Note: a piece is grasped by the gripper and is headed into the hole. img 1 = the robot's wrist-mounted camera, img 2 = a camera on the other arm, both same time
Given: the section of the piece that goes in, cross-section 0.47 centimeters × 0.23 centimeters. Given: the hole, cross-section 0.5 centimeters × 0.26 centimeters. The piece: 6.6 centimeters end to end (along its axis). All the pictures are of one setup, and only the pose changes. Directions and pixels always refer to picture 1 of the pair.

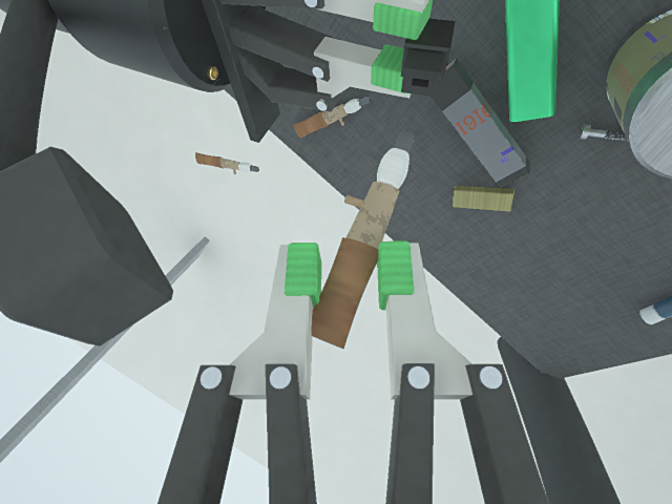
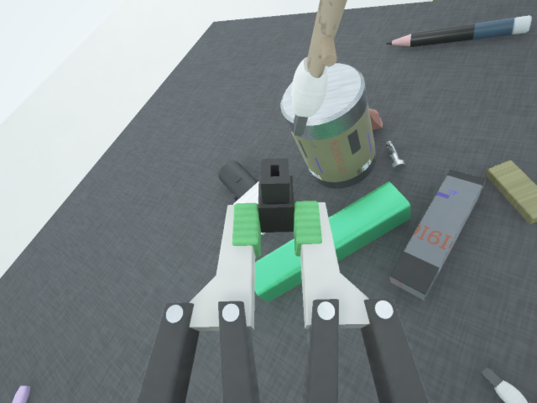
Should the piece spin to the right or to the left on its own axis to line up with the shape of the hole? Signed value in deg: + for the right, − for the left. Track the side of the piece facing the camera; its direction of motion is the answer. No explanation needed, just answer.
0
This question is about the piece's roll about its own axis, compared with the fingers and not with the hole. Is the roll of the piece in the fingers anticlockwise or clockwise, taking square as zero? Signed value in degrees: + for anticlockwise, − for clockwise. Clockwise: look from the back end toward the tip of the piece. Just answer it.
3
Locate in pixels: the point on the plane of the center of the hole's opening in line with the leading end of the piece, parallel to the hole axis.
[415, 100]
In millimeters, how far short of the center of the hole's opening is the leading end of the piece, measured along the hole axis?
14.8 mm

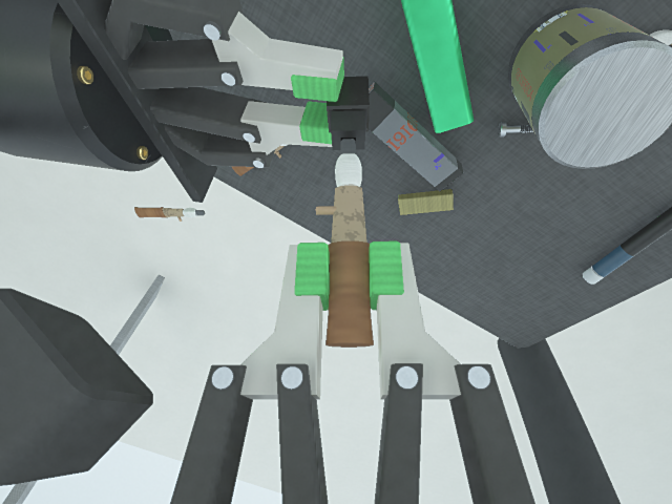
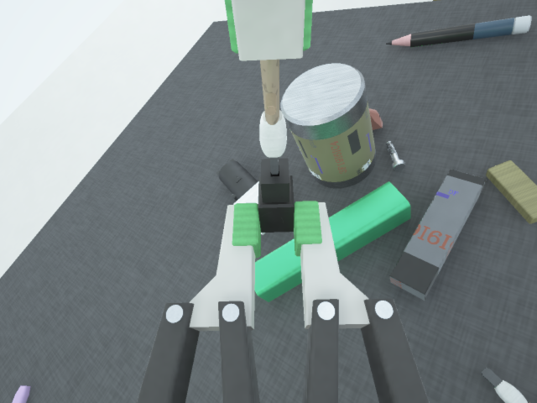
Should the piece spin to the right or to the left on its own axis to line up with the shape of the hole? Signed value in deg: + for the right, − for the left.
0
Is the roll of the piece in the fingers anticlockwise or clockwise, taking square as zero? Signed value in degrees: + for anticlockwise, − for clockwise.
0
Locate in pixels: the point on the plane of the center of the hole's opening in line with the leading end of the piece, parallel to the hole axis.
[348, 140]
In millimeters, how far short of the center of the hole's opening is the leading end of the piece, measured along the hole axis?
0.1 mm

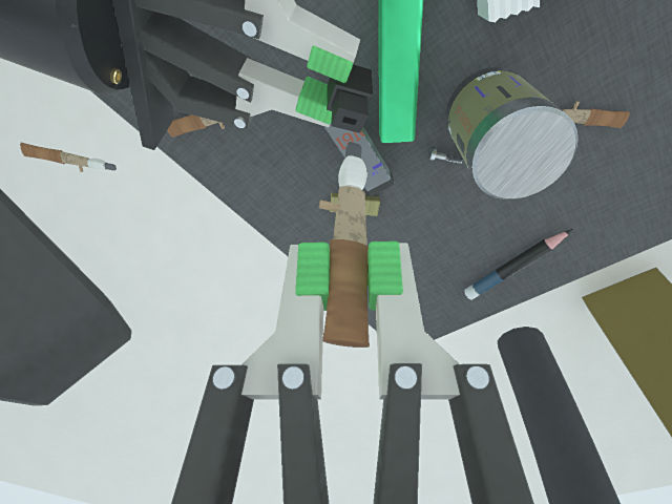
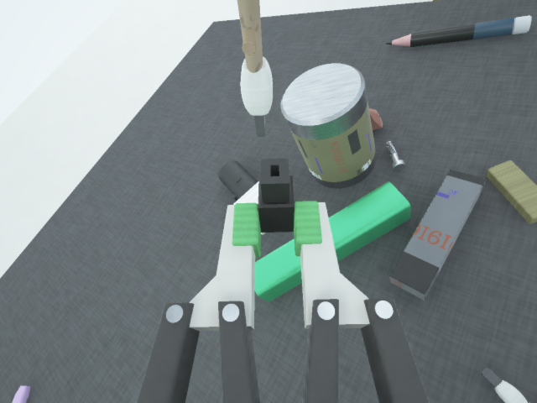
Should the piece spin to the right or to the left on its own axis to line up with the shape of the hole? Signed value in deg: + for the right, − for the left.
0
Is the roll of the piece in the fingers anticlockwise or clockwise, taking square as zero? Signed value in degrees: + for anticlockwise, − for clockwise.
-20
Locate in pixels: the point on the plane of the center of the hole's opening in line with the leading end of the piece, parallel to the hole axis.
[353, 114]
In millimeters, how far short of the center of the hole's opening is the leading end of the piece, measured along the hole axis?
14.1 mm
